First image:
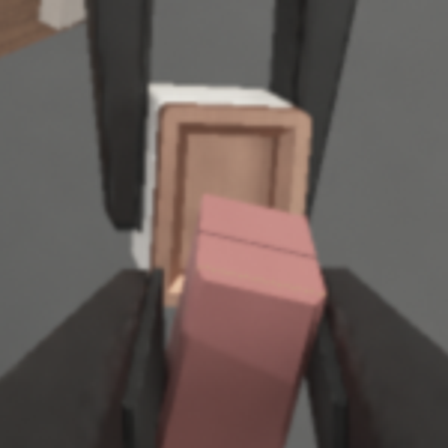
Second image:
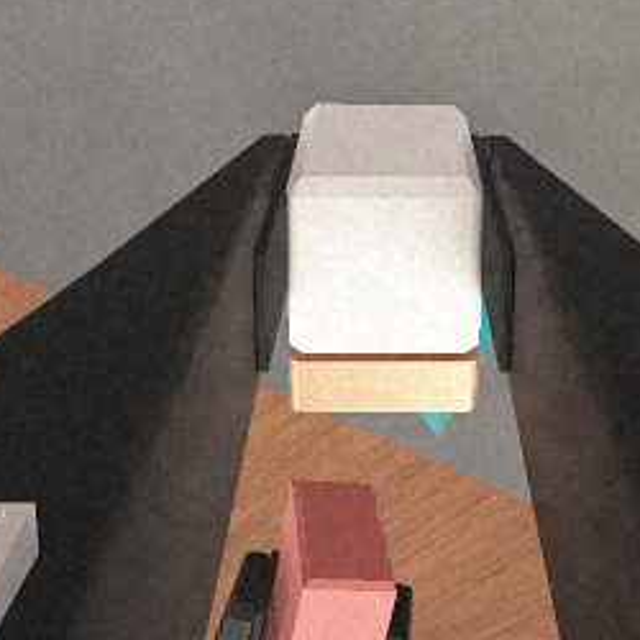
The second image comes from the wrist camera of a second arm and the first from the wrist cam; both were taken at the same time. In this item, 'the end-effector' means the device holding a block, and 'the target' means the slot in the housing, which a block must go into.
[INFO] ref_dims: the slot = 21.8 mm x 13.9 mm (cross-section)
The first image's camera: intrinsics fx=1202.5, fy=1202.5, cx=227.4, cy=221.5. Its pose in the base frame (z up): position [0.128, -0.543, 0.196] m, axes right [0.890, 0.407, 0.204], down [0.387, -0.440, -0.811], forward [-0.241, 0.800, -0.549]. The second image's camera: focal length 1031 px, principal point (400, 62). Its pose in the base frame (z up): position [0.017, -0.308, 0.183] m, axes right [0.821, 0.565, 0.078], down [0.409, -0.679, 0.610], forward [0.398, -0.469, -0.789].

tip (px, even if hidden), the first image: (234, 282)
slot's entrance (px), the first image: (232, 209)
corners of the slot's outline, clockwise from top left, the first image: (190, 136), (282, 139), (271, 280), (182, 279)
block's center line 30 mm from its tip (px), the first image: (236, 368)
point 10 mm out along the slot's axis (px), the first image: (246, 225)
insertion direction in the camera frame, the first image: [-0.20, -0.23, 0.95]
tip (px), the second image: (342, 528)
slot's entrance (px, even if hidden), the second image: (384, 344)
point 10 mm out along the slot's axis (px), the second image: (383, 410)
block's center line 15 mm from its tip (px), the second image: (323, 611)
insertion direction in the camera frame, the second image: [0.01, -0.96, -0.26]
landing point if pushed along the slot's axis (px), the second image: (341, 334)
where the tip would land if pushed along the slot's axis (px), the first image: (193, 225)
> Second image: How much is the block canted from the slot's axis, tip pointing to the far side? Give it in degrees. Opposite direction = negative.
-1
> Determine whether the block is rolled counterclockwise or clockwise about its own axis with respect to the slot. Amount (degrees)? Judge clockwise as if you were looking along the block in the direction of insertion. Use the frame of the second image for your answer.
clockwise, 9 degrees
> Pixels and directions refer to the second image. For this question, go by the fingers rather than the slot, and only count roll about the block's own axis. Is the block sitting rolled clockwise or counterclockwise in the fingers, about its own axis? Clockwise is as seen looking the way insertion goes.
clockwise
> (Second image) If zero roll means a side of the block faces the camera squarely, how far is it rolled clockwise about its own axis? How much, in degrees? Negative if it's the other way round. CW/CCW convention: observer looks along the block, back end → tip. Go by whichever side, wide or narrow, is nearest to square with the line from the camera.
16
